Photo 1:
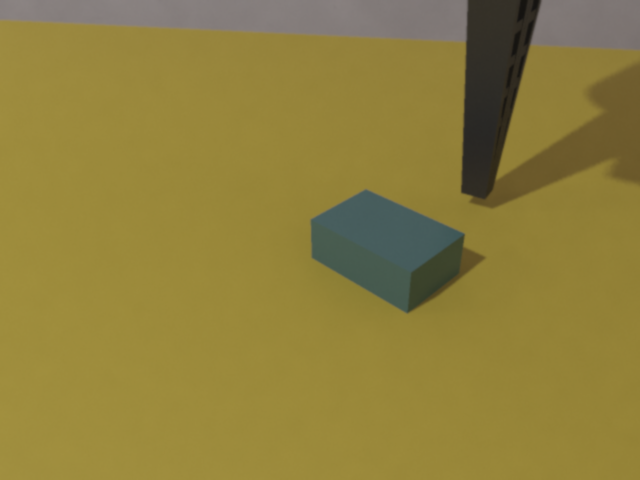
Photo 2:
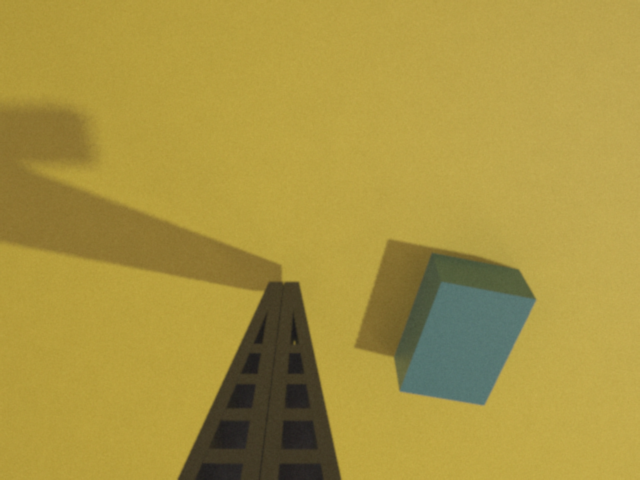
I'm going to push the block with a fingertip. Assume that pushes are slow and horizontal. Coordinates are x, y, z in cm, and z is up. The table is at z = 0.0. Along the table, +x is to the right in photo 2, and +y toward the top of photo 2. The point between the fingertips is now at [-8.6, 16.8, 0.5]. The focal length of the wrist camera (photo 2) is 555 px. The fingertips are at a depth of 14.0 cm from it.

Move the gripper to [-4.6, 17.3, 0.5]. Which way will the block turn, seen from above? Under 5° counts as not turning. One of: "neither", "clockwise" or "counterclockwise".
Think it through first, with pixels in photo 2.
The push goes from [284, 294] to [447, 278].
In photo 2, it goes mostly right.
The center of mass is at [458, 331].
The push's line passes above the center of mass.
Pushing right, above the center of mass, turns it clockwise.
Answer: clockwise

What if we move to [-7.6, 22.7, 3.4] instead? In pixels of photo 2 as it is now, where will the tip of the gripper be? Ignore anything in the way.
[325, 90]

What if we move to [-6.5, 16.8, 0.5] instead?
[369, 295]

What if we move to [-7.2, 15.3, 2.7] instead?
[340, 403]

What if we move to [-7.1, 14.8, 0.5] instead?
[344, 358]
